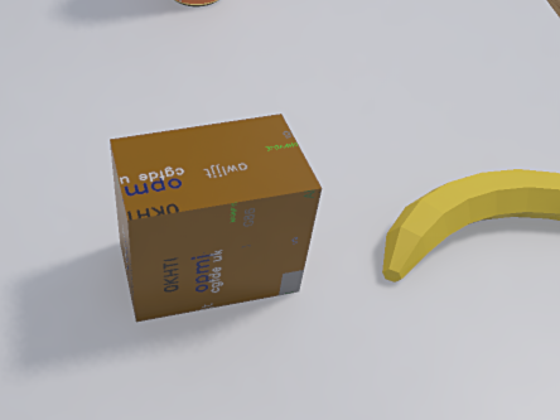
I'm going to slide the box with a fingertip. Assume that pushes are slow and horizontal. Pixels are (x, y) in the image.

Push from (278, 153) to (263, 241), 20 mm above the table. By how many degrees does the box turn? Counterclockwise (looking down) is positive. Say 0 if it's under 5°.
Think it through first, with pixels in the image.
In the image, it goes mostly down.
The center of mass is at (208, 218). Projected to the push's height, it's at (207, 243).
The push's line passes right of the center of mass.
Pushing down, right of the center of mass, turns it clockwise.
Answer: -40
